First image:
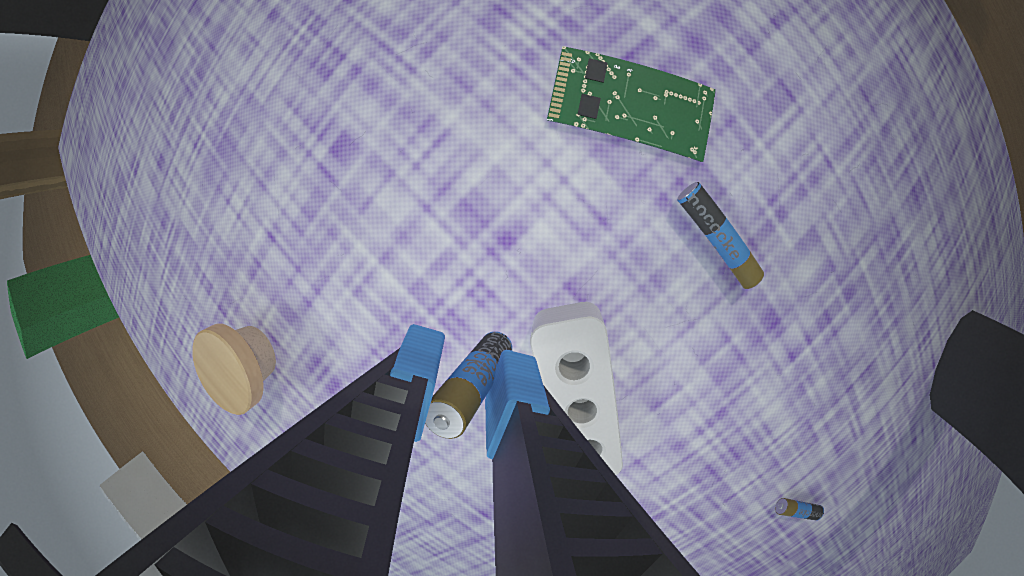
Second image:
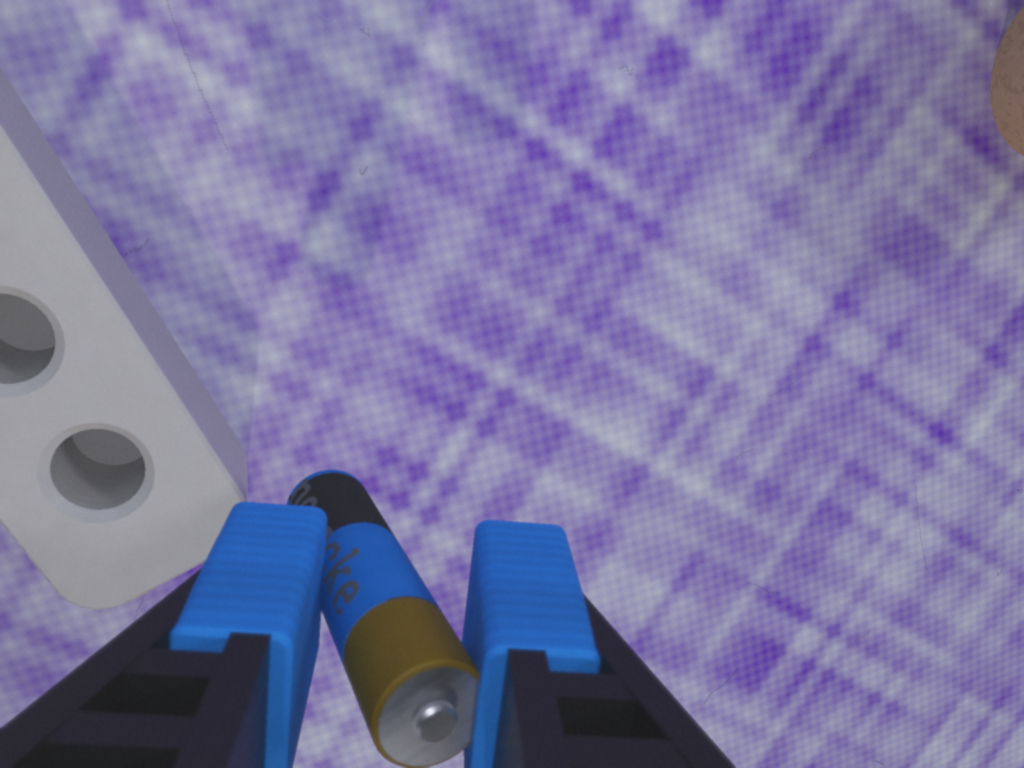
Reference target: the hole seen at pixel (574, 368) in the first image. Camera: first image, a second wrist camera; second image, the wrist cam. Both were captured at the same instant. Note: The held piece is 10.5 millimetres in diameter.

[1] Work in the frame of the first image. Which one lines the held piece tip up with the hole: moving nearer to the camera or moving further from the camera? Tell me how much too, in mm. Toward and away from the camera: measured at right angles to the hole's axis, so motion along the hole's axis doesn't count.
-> Further, 8 mm
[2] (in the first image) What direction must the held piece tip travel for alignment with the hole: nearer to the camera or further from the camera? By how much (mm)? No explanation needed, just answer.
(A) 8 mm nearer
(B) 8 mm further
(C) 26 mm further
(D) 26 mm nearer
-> B
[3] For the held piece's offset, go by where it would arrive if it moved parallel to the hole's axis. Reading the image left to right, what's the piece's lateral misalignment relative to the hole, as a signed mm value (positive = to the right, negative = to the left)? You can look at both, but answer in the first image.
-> -27 mm
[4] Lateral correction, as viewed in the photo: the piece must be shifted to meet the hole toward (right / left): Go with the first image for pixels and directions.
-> Right
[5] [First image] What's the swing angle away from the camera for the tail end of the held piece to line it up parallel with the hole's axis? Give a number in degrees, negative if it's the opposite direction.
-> 0
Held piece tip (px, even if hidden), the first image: (496, 346)
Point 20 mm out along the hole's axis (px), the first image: (577, 398)
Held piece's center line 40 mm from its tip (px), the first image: (449, 411)
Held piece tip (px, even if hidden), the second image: (326, 507)
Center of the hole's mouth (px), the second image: (96, 473)
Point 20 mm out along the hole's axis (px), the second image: (68, 549)
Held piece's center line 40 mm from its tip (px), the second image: (419, 689)
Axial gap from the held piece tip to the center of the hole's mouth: 7 mm
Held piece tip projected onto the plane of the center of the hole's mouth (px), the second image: (322, 484)
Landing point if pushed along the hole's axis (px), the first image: (500, 338)
